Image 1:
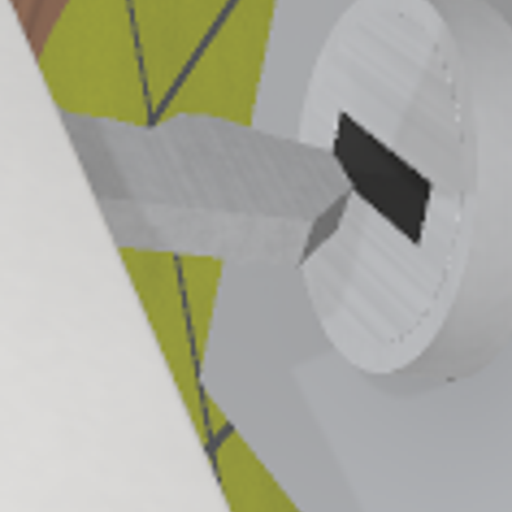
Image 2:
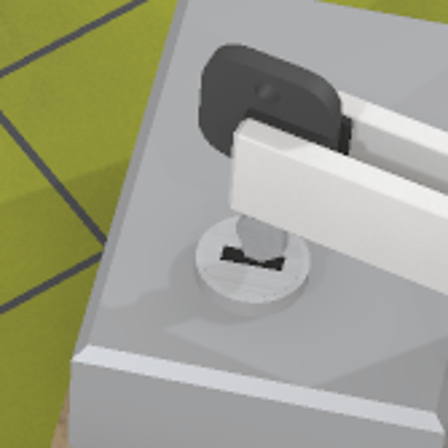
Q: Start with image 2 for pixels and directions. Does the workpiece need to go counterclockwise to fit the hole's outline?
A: Yes
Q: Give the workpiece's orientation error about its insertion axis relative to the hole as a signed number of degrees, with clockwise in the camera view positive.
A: 14°
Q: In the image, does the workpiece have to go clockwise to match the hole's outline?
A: No.
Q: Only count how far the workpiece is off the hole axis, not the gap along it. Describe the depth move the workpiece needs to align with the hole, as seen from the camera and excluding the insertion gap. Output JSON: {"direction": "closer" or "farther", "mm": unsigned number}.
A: {"direction": "farther", "mm": 1}
